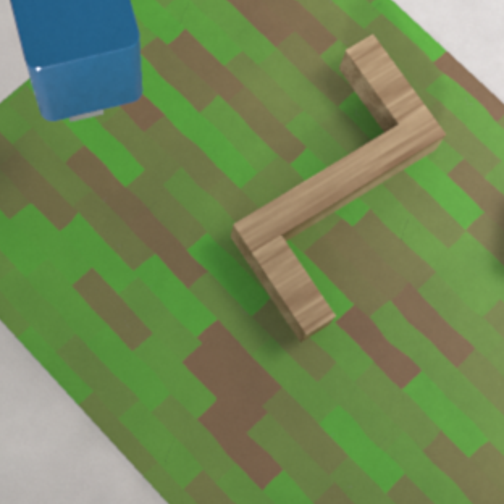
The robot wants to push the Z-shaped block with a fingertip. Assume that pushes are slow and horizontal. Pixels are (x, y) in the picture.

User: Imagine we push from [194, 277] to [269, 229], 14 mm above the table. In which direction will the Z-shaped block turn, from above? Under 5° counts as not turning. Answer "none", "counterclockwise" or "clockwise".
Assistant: none
